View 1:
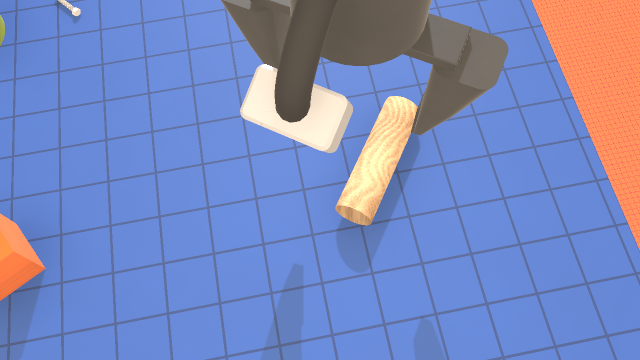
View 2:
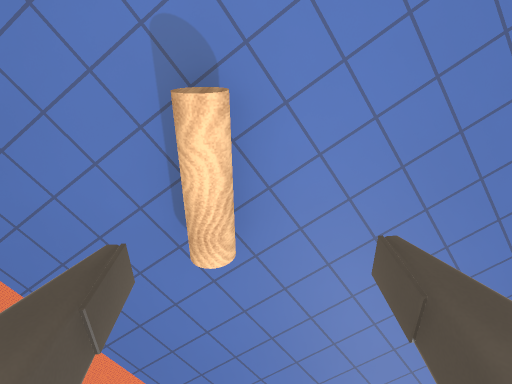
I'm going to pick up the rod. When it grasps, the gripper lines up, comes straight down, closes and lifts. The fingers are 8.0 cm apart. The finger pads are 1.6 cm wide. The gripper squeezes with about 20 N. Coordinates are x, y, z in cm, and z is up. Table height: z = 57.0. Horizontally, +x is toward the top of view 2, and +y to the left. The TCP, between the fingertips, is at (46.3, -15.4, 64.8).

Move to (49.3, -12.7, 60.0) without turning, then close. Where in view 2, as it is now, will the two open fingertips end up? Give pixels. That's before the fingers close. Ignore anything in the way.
(94, 135) and (281, 131)

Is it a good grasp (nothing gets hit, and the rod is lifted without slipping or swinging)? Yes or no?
No

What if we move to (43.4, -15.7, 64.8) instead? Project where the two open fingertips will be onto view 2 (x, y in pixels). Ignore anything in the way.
(153, 325) and (370, 317)

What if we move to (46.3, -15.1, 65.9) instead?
(108, 285) and (378, 276)

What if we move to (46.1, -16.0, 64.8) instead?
(151, 267) and (391, 259)

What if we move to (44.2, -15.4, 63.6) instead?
(151, 285) and (353, 278)

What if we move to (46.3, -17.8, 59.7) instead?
(218, 195) and (383, 190)

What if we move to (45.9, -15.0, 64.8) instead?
(121, 273) and (360, 265)
